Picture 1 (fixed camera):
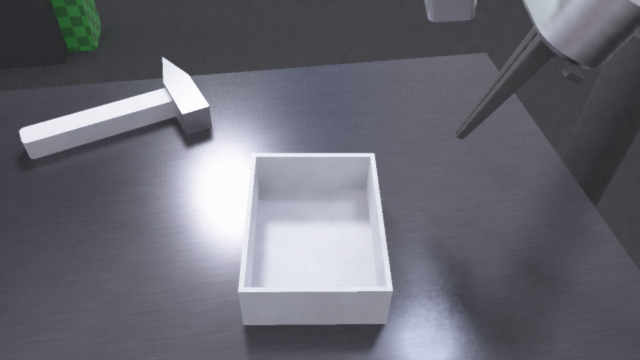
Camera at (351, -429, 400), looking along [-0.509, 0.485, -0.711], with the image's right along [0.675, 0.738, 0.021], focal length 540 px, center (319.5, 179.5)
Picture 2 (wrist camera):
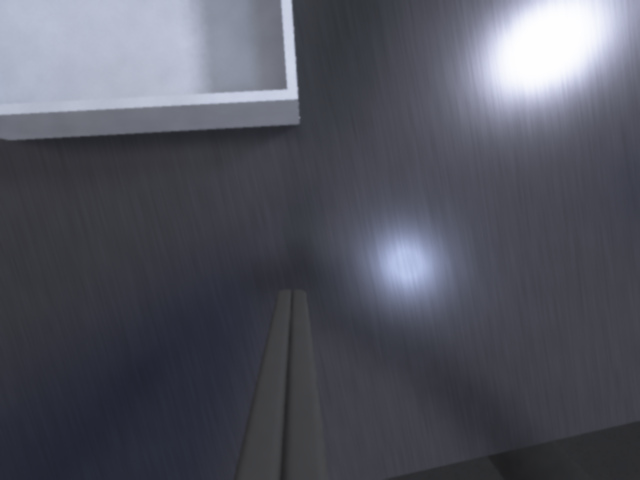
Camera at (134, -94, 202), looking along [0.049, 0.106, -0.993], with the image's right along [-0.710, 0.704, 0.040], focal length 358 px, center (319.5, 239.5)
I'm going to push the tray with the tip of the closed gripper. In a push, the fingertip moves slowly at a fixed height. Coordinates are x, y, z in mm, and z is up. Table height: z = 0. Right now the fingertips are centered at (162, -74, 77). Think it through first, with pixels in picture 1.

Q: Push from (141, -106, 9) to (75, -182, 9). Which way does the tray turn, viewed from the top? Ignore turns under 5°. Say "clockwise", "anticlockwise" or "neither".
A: Center of mass: (313, 237)
Path: (408, 191) to (307, 191)
Looking along the push, its line passes 65 mm right of the center of mass.
Pushing on the right turns it counterclockwise.
Answer: anticlockwise
